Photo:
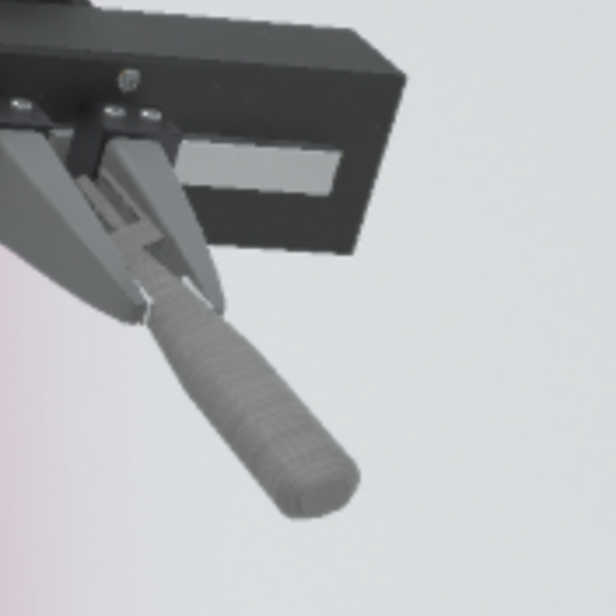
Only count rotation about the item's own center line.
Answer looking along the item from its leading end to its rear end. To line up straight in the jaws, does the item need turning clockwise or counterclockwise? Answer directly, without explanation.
Clockwise

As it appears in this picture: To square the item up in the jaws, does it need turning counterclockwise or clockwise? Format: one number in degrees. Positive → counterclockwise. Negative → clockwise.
-29.4
